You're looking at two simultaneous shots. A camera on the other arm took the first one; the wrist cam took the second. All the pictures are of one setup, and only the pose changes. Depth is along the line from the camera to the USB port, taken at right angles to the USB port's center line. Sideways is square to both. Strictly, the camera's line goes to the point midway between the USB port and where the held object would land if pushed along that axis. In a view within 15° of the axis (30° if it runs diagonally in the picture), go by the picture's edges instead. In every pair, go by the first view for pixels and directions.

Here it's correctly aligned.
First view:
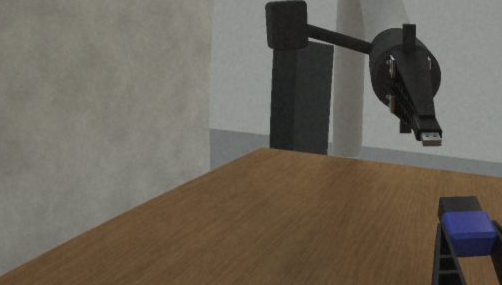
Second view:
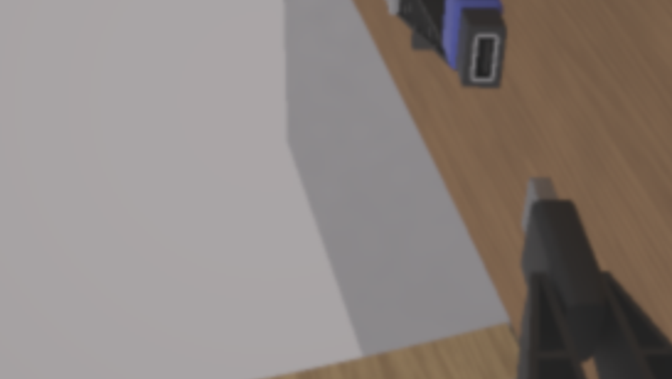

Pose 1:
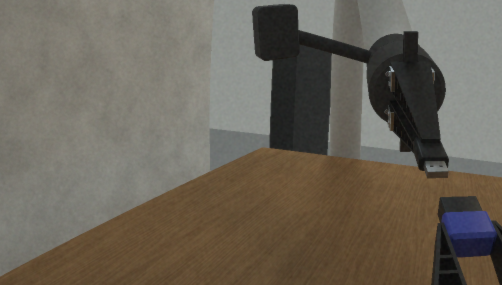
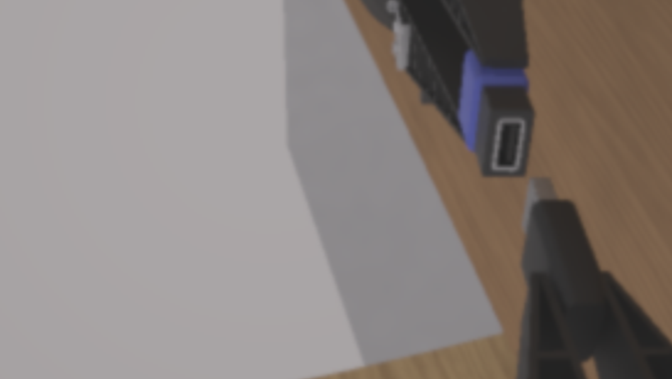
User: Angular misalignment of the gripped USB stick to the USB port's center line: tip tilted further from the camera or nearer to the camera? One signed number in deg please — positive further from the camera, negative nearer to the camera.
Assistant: 0
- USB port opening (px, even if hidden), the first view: [456, 205]
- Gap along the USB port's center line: 29 mm

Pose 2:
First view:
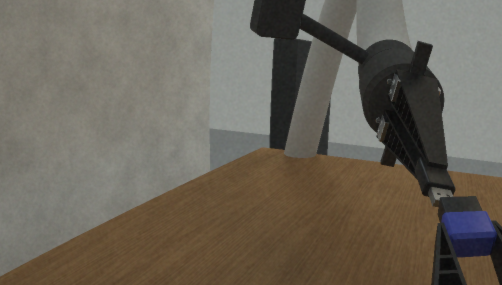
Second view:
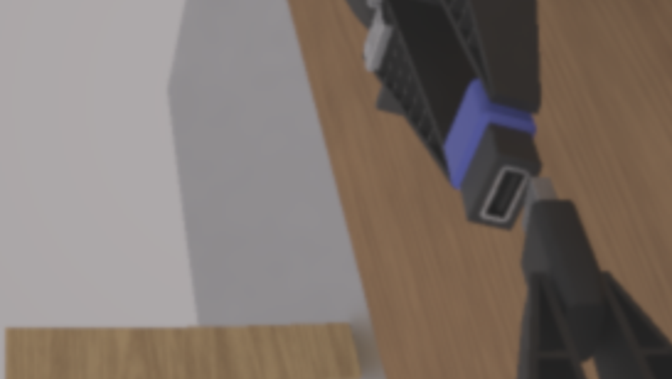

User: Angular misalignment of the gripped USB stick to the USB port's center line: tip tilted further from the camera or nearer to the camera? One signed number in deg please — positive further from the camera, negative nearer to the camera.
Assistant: 1

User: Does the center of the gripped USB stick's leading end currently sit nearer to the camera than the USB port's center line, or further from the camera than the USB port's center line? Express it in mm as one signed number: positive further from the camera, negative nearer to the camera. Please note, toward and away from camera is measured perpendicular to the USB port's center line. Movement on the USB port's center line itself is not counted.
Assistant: 2
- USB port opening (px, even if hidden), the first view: [456, 205]
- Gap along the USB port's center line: 7 mm

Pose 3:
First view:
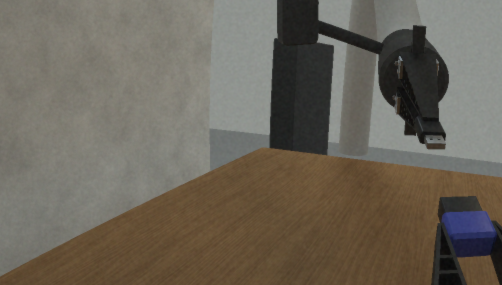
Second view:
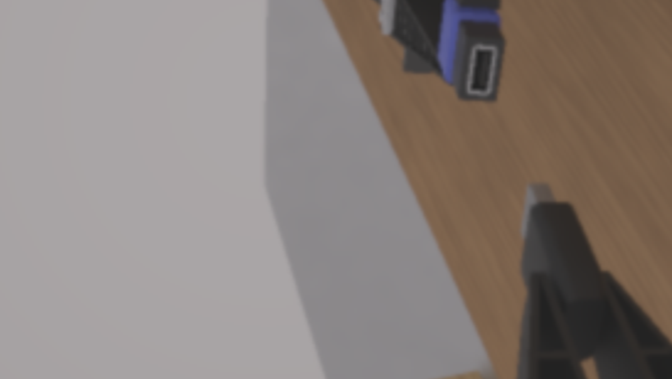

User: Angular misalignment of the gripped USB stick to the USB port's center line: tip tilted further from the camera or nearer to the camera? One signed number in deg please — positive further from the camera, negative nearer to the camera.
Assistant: 0

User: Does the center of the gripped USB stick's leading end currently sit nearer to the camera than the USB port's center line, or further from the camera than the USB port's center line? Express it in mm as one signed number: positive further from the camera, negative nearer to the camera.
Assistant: 2
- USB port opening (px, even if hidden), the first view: [456, 205]
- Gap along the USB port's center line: 66 mm
